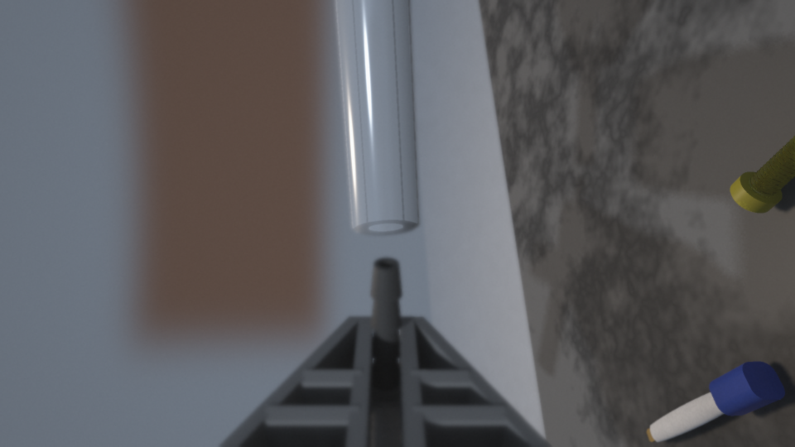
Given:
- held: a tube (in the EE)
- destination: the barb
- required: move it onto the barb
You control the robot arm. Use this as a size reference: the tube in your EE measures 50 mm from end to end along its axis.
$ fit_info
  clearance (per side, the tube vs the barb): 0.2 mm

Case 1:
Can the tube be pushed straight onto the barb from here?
No. Swing the tube's back end 3° to the right and 13° toward the viewer, pivoting on its leading end. Then guide it straight on.
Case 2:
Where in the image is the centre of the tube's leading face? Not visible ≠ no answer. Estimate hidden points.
(385, 227)
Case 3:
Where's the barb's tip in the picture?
(386, 263)
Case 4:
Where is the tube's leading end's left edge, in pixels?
(352, 229)
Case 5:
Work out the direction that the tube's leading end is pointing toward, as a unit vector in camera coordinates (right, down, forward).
[0.05, 0.97, 0.23]
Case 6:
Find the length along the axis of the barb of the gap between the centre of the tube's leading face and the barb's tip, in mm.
6 mm
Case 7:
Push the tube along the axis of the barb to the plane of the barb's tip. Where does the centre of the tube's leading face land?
(385, 263)
